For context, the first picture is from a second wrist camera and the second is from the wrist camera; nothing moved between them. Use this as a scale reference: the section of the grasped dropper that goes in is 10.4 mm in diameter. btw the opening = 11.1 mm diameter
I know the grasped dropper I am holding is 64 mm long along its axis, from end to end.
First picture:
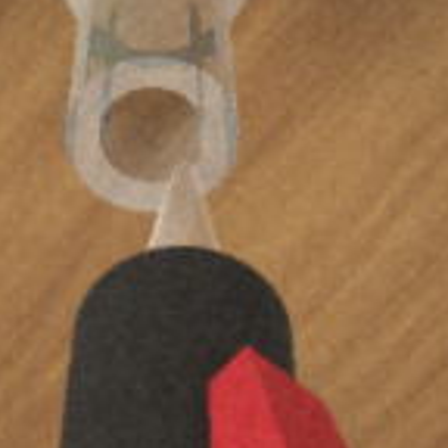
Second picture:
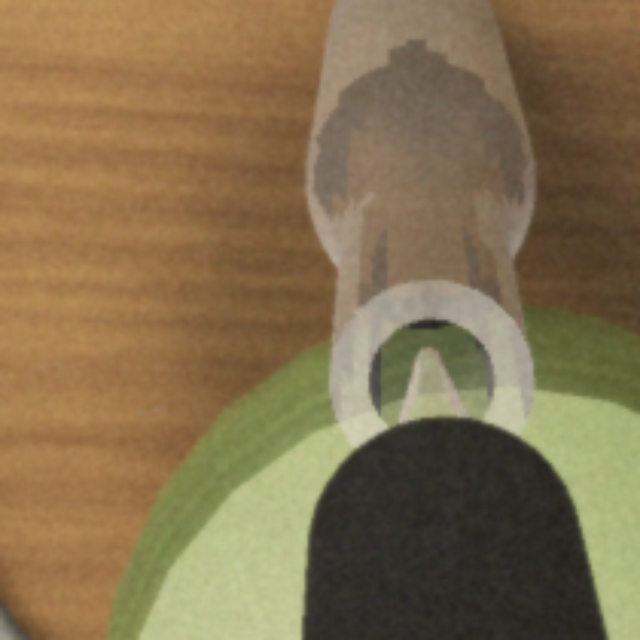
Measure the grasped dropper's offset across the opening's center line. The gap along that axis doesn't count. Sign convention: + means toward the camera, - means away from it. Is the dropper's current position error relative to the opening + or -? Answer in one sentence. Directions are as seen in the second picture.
The error is +.
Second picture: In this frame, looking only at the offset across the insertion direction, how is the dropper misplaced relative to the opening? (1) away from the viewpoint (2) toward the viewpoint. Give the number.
2
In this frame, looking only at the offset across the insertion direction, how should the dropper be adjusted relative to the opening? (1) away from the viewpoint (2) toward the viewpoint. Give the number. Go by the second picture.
1
